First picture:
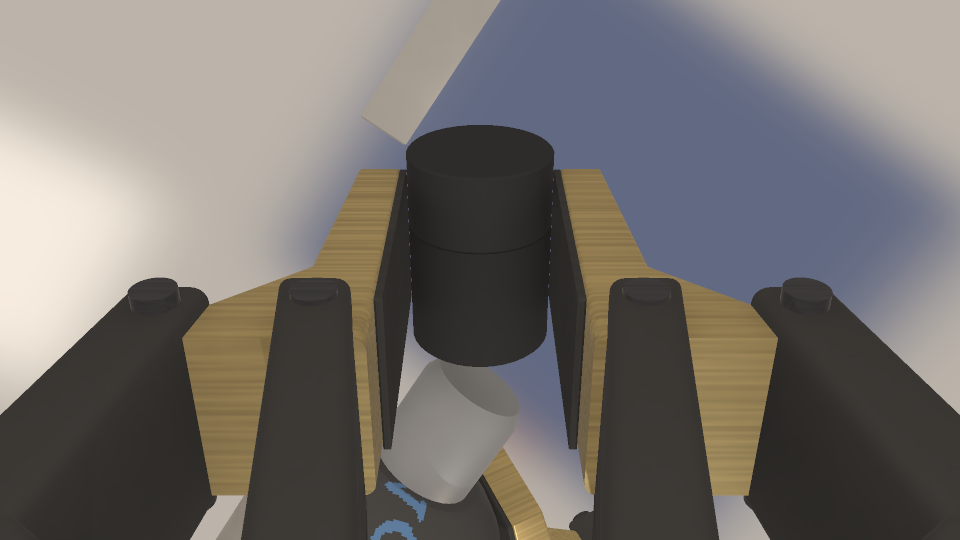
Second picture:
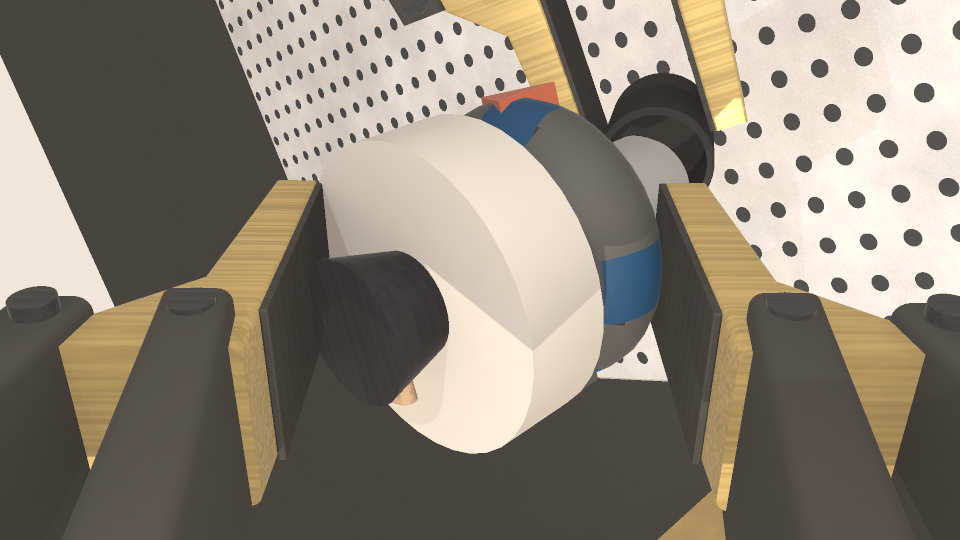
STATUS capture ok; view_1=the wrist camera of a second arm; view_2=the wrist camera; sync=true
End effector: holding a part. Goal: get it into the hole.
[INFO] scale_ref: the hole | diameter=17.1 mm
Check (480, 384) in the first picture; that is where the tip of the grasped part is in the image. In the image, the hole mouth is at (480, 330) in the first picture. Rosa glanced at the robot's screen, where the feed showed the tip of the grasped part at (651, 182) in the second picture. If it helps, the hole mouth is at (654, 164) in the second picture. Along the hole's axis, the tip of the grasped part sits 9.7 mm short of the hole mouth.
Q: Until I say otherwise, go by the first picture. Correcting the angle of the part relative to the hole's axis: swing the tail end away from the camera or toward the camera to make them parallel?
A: Away

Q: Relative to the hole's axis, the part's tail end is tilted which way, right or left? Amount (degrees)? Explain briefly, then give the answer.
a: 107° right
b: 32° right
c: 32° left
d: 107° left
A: Tip at (480, 384)
30 mm back along its center line: (380, 523)
If it were straight, that would be at (480, 529)
The difference has a component of 97.9 px left
At about 6.07 px/mm, that's 97.9 / 6.07 = 16.1 mm
Its tail end leans asin(16.1 / 30) = 32° that way, so its tip points right
Final answer: c
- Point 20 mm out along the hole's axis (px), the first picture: (480, 437)
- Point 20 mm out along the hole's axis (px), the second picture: (648, 204)
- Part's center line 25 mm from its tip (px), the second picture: (546, 235)
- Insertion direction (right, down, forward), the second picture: [0.22, -0.40, 0.89]
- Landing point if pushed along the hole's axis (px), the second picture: (655, 164)
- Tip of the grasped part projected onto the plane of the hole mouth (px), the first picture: (480, 330)
